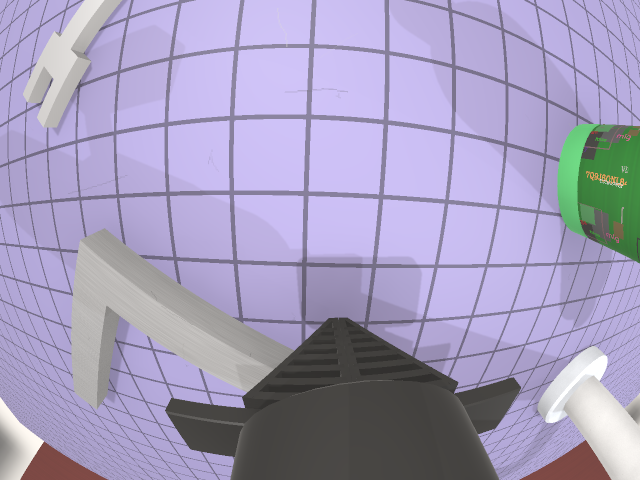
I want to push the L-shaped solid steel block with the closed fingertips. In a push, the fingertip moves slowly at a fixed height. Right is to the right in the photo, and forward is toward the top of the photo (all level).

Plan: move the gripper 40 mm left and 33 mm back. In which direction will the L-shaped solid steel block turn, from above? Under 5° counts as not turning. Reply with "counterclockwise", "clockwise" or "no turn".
clockwise

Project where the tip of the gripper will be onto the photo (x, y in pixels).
(257, 374)

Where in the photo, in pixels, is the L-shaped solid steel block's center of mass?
(151, 351)

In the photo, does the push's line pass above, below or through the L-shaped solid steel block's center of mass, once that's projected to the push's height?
Below it
